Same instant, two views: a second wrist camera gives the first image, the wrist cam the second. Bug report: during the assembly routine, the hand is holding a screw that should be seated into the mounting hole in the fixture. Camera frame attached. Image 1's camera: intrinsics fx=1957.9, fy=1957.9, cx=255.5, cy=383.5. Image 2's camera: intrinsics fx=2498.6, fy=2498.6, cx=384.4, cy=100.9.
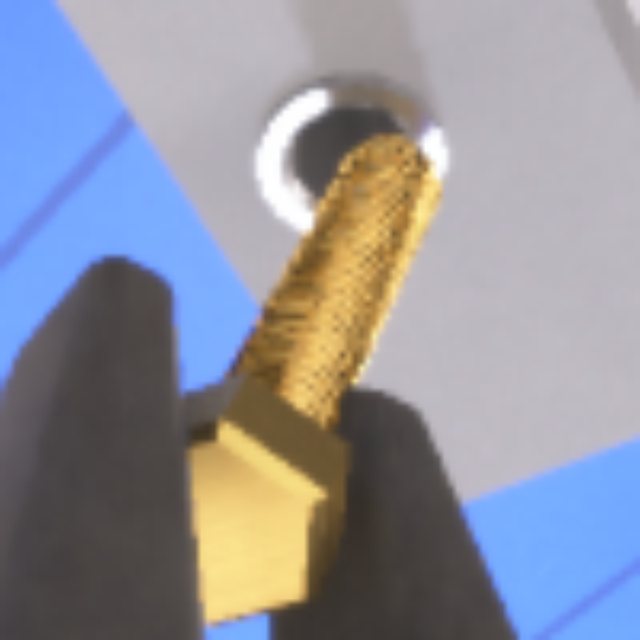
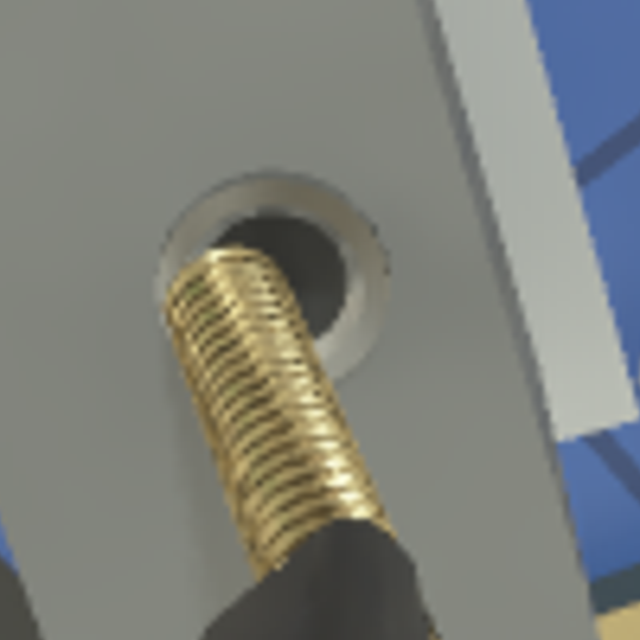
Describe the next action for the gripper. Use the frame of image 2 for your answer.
Swing the screw's rear end 15.0 degrees to the left and 12.9 degrees toward the viewer, pivoting on its leading end. Shift the screw 3.0 mm to the right. Then push it straight in.
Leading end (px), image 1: (392, 181)
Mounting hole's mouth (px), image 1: (351, 164)
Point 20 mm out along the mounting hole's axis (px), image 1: (369, 324)
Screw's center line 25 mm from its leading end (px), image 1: (317, 329)
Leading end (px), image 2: (224, 297)
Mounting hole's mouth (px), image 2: (273, 289)
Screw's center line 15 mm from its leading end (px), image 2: (282, 445)
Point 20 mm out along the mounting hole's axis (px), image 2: (268, 421)
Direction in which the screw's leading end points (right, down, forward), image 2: [-0.27, -0.50, 0.82]
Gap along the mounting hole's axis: 2.6 mm
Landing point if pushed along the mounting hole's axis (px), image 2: (225, 282)
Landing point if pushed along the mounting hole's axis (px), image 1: (389, 162)
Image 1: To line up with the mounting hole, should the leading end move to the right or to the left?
Left
